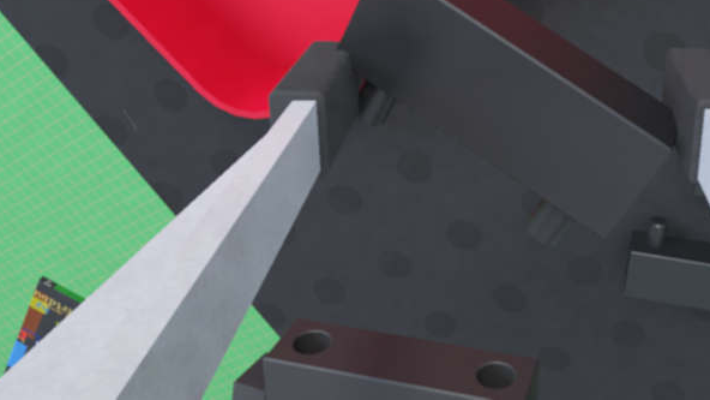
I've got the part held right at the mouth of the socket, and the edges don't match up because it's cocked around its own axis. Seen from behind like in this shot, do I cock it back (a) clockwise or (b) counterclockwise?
b

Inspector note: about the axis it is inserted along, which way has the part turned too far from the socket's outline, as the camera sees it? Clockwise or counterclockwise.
clockwise

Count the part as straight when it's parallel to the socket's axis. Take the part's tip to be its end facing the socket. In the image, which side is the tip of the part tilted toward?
Left

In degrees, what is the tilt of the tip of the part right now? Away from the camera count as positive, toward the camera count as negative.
+16°

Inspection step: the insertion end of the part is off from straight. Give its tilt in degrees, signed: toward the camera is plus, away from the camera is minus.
-16°

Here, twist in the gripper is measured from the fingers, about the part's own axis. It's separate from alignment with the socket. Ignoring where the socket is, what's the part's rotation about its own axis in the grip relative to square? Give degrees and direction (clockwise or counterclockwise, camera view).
20° clockwise

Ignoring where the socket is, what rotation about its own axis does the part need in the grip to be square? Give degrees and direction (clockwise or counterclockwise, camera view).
20° counterclockwise

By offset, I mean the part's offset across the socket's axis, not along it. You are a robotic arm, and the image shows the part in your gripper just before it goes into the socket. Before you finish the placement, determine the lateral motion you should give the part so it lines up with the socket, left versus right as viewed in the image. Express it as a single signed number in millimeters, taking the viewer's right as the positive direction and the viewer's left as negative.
-10.7 mm

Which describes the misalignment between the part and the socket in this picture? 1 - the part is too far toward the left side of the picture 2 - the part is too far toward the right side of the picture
2
